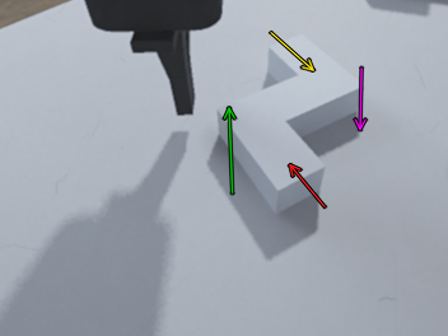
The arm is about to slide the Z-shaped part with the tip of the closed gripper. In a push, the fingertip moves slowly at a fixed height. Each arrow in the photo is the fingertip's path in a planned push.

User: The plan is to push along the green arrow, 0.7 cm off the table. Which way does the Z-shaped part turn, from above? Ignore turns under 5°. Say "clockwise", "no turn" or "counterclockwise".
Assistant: clockwise
